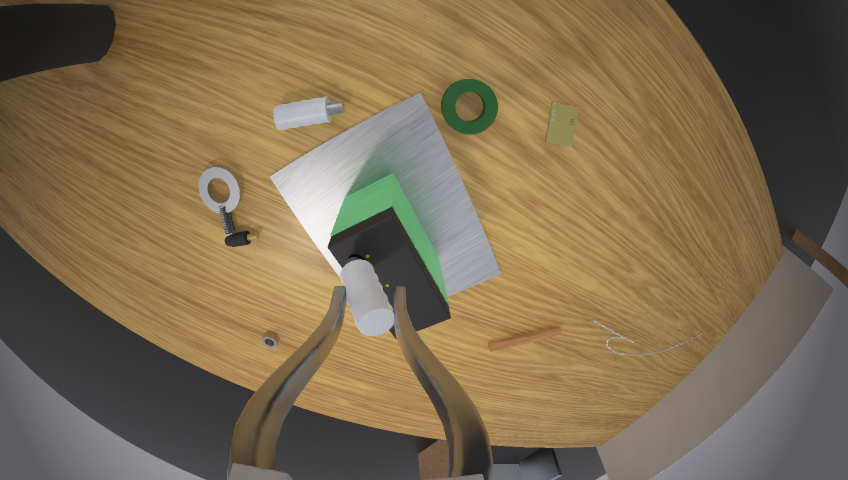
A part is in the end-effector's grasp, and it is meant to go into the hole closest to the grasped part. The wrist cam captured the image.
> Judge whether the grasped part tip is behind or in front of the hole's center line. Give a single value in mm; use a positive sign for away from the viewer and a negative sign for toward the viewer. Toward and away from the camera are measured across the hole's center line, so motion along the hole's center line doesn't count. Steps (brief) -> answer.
Tip at (352, 263), hole at (356, 261)
Gap along the axis ≈ 1.4 mm
Pushed straight in, it lands at (353, 261)
Its miss has a component of 1.2 px away from the viewer
Scale that way ≈ 1.52 px/mm
Offset = 1.2 / 1.52 = 0.8 mm
=> 0.8
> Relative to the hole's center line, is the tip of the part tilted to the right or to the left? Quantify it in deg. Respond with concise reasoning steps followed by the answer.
Tip at (352, 263)
30 mm back along its center line: (366, 298)
If it were straight, that would be at (346, 298)
The difference has a component of 20.4 px to the right
At about 2.13 px/mm, that's 20.4 / 2.13 = 9.6 mm
Its tail end leans asin(9.6 / 30) = 19° that way, so its tip points to the left
=> 19 deg left
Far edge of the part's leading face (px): (351, 269)
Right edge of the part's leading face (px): (359, 263)
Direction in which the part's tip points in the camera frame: [-0.36, -0.50, 0.79]
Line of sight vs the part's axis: 37 deg
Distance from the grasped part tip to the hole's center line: 1.6 mm
